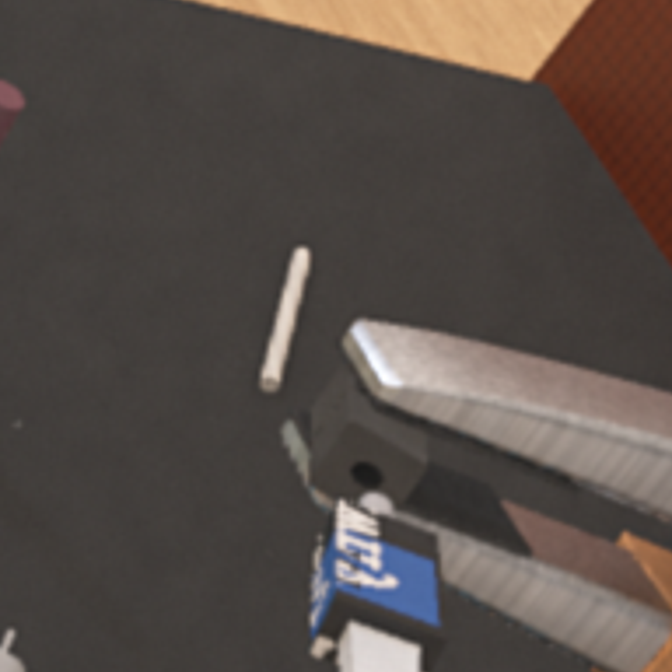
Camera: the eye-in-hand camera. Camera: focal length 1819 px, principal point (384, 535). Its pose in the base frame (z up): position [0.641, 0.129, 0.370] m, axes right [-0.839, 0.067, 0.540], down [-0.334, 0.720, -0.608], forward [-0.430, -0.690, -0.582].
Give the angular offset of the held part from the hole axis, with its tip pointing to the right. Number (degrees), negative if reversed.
0
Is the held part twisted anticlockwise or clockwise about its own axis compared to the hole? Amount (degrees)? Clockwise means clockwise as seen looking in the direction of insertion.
Unclear from this view: somewhere between 1° clockwise and 26° anticlockwise. I'd look again from closer, or from another side.
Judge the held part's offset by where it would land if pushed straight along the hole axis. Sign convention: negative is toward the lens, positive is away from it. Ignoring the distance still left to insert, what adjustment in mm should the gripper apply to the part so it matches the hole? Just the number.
1.2
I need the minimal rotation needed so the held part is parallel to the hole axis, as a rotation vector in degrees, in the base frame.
[0, 0, 0]
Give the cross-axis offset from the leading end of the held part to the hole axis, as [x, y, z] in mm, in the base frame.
[0.2, 0.4, -1.5]
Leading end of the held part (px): (376, 505)
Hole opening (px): (367, 475)
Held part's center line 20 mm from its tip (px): (377, 588)
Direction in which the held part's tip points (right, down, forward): [-0.01, -0.44, 0.90]
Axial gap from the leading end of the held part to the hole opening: 10.9 mm
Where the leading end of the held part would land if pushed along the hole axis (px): (375, 465)
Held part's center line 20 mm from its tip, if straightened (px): (377, 588)
